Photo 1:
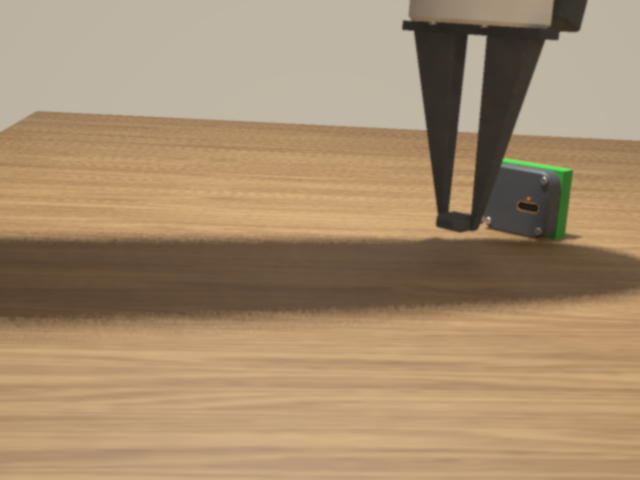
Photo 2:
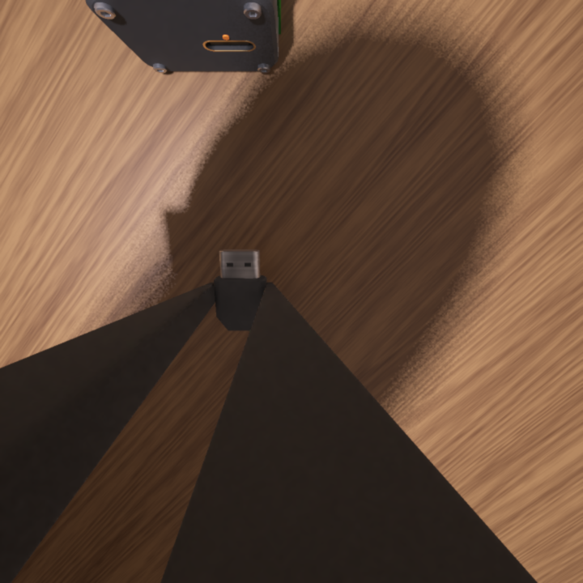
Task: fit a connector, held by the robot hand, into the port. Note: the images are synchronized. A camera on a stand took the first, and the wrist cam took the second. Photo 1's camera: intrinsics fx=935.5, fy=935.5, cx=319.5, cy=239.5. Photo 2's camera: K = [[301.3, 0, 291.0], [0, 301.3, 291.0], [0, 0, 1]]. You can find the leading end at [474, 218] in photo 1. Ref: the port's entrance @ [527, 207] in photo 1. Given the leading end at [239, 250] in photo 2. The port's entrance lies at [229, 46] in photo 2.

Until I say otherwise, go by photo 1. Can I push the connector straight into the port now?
Yes. It's lined up and straight, so push it straight in.
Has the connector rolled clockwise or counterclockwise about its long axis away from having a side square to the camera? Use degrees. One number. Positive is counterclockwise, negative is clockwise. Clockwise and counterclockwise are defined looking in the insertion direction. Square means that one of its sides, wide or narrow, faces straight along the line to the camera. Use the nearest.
-21
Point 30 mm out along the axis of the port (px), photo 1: [504, 211]
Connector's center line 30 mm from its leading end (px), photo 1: [446, 224]
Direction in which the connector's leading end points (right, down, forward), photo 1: [0.67, -0.13, 0.73]
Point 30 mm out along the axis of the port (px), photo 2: [234, 147]
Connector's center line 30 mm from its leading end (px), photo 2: [242, 323]
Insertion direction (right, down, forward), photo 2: [0.00, -0.96, -0.27]
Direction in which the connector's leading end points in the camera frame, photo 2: [0.00, -0.96, -0.27]
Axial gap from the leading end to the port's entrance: 65.7 mm
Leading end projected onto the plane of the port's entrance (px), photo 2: [229, 45]
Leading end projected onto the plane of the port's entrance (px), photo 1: [528, 207]
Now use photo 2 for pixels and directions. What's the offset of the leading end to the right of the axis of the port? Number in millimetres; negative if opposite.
0.1
